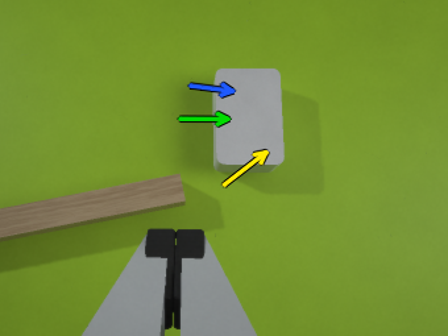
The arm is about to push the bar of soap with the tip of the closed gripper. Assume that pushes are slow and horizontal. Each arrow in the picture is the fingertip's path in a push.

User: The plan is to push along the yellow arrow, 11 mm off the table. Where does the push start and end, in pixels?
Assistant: From [224, 184] to [266, 152]

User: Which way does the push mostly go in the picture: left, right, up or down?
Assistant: right

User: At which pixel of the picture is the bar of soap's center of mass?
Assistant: [246, 121]

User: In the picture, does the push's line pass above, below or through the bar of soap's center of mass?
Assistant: Below it

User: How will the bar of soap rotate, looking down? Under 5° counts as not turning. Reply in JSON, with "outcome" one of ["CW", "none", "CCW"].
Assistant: {"outcome": "CCW"}
